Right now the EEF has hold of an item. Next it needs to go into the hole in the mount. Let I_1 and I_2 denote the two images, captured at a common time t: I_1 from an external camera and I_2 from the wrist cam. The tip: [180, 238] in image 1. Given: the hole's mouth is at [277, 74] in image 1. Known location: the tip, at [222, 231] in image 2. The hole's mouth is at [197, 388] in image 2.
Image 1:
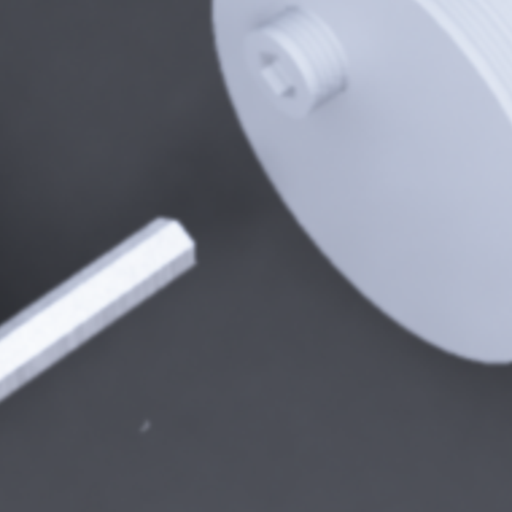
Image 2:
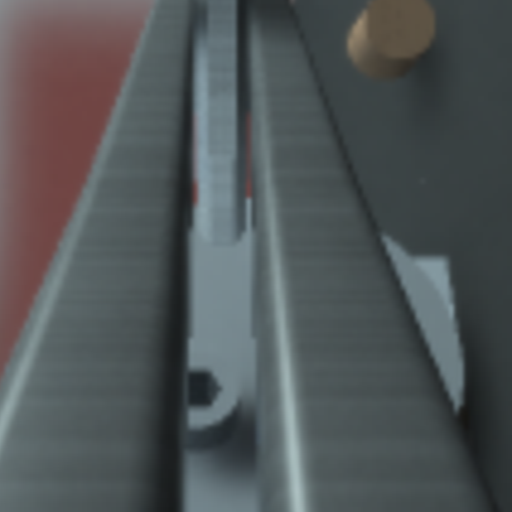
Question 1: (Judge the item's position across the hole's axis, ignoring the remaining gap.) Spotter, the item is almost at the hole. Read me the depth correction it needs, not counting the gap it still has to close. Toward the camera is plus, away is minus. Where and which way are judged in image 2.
+12 mm
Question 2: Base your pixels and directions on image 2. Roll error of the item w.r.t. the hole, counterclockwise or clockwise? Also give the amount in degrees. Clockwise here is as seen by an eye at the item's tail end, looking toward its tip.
Counterclockwise, 2°
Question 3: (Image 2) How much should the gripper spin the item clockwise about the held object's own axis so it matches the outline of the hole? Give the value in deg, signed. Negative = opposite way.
2
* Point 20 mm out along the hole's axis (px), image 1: [183, 137]
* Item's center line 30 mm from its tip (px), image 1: [28, 344]
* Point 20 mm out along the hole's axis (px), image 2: [195, 326]
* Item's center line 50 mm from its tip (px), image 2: [222, 24]
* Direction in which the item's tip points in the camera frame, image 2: [0.00, 0.78, 0.63]
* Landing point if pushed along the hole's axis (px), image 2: [222, 334]
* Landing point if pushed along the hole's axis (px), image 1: [330, 134]
